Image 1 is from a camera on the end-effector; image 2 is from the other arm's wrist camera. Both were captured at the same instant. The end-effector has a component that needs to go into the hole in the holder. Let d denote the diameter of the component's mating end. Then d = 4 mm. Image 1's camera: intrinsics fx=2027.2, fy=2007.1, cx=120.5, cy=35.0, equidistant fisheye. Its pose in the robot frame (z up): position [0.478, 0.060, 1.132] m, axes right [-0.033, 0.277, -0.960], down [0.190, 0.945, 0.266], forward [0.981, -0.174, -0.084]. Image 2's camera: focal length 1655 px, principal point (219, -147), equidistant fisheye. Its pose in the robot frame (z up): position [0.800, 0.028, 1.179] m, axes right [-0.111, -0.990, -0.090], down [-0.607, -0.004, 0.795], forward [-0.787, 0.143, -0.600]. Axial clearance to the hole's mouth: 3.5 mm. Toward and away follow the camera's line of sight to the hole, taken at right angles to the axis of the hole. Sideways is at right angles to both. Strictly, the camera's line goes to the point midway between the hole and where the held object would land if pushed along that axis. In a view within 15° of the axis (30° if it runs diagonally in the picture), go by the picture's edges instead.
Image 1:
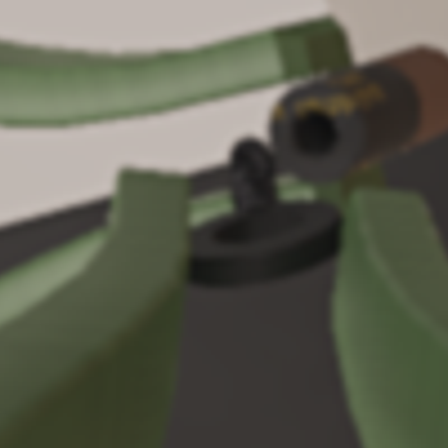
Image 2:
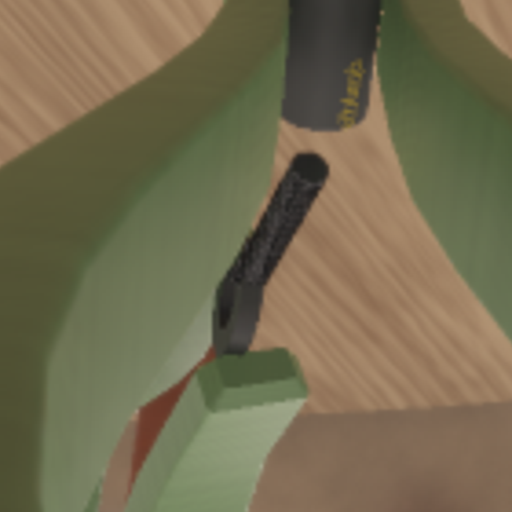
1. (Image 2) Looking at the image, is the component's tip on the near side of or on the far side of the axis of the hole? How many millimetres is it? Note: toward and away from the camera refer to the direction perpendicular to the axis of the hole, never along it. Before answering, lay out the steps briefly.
Image 2: tip at (310, 166), hole at (318, 109)
Image 1: tip at (250, 155), hole at (314, 133)
Let g be the gap along the axis, d the offset away from image 2's camera, and s the offset to the right in image 2
s ≈ -0.1 mm
In image 2 it looks 5.5 mm out along the axis: 0.88 g - 0.48 d = 5.5
In image 1 it looks 6.1 mm out along the axis: 0.4 g - 0.91 d - 0.05 s = 6.1
Solving: g = 3.4 mm, d = -5.2 mm
Answer: 5.2 mm to the near side
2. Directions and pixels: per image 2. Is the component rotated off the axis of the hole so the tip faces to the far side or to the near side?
Near side
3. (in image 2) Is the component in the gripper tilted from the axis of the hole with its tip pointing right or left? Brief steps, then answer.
Tip at (310, 166)
30 mm back along its center line: (228, 315)
If it were straight, that would be at (280, 407)
The difference has a component of 64.9 px left
At about 9.33 px/mm, that's 64.9 / 9.33 = 7.0 mm
Its back end leans asin(7.0 / 30) = 13° that way, so its tip points right
Answer: Right
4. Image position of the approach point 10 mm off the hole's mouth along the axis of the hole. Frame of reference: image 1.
(270, 150)
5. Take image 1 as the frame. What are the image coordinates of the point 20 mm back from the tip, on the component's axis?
(258, 219)
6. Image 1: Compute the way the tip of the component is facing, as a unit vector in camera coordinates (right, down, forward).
[0.03, -0.20, 0.98]
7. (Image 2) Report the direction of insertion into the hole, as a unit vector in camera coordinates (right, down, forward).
[0.08, -0.93, -0.35]
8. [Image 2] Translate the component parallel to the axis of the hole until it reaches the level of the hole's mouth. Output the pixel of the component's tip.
(314, 134)
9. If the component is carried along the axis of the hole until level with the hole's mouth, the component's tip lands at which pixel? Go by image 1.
(265, 149)
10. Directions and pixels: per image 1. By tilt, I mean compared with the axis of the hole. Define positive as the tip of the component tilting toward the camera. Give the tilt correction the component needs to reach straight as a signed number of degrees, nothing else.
22
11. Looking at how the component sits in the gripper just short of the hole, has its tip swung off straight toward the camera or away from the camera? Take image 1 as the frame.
Its tip has swung 22° away from the camera.
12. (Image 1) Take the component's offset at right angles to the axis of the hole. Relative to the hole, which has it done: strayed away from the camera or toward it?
away
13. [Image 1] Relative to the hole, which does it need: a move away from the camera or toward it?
toward
